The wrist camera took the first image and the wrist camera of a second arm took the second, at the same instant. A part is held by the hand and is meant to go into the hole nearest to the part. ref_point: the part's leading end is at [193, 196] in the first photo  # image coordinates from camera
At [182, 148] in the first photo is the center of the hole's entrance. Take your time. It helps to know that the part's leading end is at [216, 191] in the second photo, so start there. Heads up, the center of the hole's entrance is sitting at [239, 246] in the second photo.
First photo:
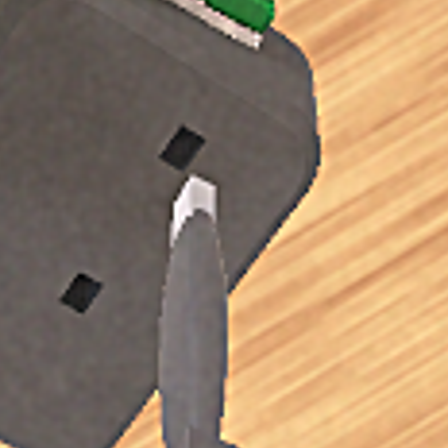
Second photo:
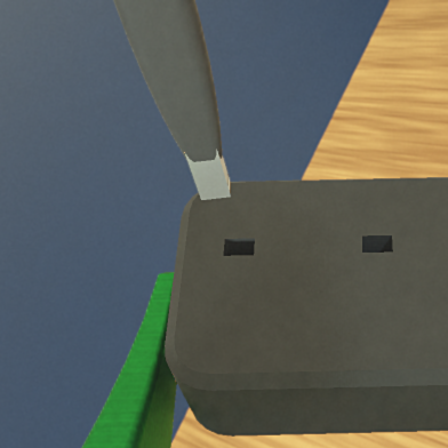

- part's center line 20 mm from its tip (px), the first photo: [193, 311]
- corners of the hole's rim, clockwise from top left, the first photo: [181, 124], [207, 139], [183, 173], [158, 158]
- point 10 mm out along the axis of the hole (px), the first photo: [181, 202]
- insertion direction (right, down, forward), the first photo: [0.00, -0.67, 0.75]
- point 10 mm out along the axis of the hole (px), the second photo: [226, 196]
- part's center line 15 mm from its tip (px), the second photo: [184, 93]
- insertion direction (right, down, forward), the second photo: [0.00, 0.49, 0.87]
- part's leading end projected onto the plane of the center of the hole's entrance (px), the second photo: [230, 244]
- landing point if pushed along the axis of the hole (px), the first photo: [193, 141]
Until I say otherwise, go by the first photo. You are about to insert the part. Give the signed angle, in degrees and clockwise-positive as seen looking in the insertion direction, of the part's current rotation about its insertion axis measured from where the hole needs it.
-5.7°
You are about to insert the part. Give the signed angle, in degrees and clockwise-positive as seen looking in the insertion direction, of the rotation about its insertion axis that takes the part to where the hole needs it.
+5.7°
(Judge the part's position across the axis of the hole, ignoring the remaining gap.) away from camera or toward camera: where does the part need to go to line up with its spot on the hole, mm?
away from camera, 0.8 mm
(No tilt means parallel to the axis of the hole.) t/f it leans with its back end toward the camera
true
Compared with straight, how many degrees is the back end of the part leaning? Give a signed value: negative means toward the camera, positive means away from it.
-1.8°
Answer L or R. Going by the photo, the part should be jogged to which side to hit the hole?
L
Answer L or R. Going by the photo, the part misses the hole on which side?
R
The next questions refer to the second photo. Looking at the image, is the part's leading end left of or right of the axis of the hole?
left
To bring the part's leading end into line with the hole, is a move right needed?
yes
